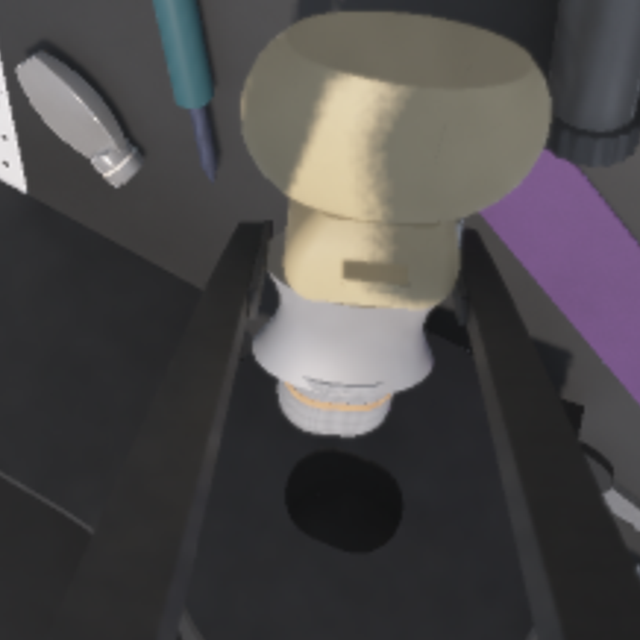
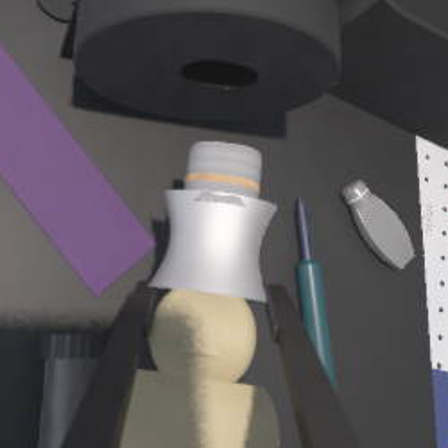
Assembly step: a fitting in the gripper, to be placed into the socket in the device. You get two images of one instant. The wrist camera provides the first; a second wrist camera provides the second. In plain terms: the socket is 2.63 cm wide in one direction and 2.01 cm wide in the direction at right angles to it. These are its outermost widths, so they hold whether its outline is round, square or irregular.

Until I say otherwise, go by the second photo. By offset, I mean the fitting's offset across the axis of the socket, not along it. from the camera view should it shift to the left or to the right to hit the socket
to the left
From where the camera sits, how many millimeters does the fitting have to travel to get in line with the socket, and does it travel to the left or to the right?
2.7 mm, to the left
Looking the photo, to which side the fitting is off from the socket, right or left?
Right
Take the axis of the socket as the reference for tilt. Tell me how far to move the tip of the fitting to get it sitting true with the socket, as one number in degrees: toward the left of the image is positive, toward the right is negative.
6°
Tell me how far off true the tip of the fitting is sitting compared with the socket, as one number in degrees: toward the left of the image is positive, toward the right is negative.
-6°
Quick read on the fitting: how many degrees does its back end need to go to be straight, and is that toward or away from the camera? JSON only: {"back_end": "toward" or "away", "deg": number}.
{"back_end": "away", "deg": 4}
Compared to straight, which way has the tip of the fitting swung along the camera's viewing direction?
Away from the camera
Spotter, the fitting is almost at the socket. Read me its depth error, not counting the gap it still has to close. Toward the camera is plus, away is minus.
-9.5 mm
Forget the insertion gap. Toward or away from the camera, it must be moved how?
Toward the camera
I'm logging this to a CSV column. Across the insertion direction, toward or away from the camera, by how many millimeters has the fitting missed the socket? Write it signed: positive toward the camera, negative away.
-9.5
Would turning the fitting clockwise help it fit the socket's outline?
Yes.
